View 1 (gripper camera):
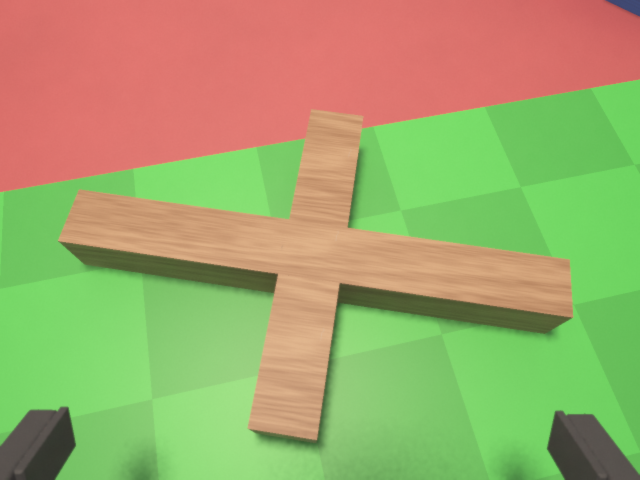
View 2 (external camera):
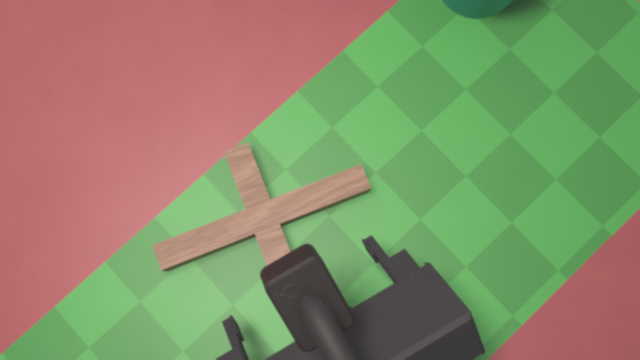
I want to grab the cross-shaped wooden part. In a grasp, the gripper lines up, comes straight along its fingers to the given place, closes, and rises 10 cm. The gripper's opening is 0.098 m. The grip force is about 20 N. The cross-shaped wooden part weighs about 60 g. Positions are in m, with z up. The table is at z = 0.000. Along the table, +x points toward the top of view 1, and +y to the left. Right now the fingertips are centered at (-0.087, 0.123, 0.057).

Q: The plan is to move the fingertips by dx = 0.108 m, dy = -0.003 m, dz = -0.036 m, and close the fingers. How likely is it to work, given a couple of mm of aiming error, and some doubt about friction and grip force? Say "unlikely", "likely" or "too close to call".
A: likely
